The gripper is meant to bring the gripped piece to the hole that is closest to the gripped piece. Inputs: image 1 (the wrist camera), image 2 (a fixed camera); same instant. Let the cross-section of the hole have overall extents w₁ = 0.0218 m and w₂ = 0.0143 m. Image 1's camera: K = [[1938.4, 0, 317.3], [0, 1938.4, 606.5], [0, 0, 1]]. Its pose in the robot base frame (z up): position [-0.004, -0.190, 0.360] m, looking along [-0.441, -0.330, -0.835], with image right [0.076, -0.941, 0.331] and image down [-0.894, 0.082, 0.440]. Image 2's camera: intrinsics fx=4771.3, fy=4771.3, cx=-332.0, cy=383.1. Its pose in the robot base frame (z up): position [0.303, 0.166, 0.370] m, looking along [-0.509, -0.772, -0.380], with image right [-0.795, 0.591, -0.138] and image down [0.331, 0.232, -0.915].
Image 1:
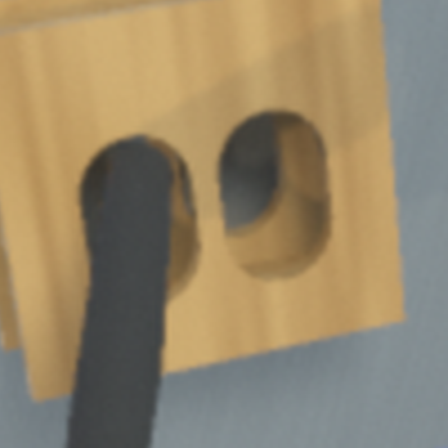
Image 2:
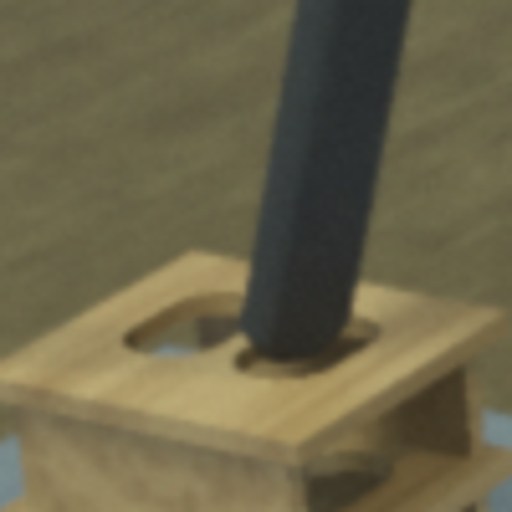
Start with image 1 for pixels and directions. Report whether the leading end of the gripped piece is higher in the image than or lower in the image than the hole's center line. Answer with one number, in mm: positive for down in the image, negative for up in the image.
-3.8
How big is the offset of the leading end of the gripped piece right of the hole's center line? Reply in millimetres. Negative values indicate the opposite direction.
-0.6
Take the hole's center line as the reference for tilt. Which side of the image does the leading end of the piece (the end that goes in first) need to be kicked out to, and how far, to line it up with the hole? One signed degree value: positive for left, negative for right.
16.6°
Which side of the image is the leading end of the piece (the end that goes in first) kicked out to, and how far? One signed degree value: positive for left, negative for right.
-16.6°
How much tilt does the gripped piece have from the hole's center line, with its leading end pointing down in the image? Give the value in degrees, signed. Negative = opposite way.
-2.1
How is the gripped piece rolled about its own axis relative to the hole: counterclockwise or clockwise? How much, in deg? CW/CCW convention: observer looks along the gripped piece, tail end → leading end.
17.6 degrees clockwise
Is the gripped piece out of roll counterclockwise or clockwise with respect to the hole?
Clockwise
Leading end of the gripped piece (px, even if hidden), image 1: (136, 196)
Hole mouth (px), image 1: (140, 223)
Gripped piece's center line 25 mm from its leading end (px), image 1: (128, 267)
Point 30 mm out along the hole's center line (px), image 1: (210, 299)
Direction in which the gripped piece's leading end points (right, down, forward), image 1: [-0.05, -0.50, 0.87]
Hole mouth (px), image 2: (307, 346)
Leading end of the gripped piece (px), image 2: (290, 350)
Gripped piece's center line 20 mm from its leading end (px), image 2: (315, 214)
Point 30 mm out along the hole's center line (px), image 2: (286, 123)
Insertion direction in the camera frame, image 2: [0.14, 0.91, 0.38]
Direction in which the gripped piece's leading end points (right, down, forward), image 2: [-0.08, 0.83, 0.55]
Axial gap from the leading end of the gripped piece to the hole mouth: 1.1 mm
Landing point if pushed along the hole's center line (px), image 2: (290, 357)
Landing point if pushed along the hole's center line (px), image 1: (134, 193)
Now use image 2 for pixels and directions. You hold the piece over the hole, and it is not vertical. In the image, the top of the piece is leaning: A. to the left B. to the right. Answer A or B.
B
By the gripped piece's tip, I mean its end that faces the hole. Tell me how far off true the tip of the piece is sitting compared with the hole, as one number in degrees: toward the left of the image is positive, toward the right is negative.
13.4°
